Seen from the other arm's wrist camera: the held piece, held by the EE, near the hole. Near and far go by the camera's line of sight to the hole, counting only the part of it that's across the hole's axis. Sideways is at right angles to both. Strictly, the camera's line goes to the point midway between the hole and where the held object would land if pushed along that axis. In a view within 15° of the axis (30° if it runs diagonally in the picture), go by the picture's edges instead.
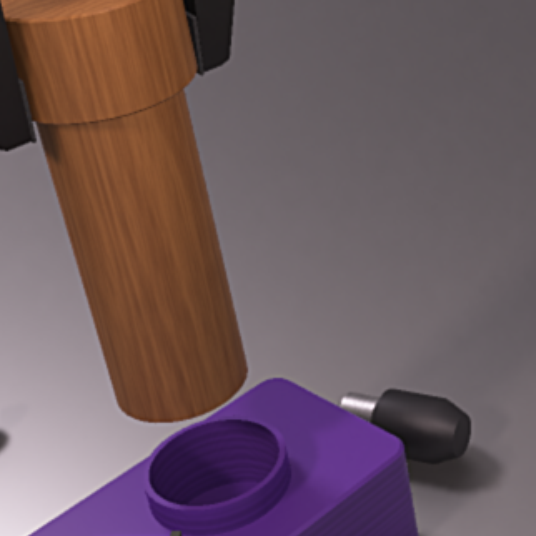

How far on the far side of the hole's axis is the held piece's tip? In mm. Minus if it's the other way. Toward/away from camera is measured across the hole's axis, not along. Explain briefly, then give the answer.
Leading end at (182, 381), hole at (214, 460)
Gap along the axis ≈ 20.4 mm
Pushed straight in, it lands at (199, 448)
Its miss has a component of 16.1 px further from the camera
Scale that way ≈ 2.51 px/mm
Offset = 16.1 / 2.51 = 6.4 mm
So: +6.4
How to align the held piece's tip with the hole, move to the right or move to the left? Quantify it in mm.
Right, 2.6 mm
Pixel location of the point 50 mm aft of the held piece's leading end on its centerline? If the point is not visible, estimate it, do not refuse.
(135, 198)
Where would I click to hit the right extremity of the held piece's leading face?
(246, 363)
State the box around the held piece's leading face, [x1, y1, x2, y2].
[116, 343, 247, 423]
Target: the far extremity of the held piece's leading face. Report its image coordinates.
(173, 347)
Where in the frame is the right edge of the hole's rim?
(278, 441)
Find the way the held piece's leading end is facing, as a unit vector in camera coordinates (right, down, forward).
[0.09, 0.87, 0.48]
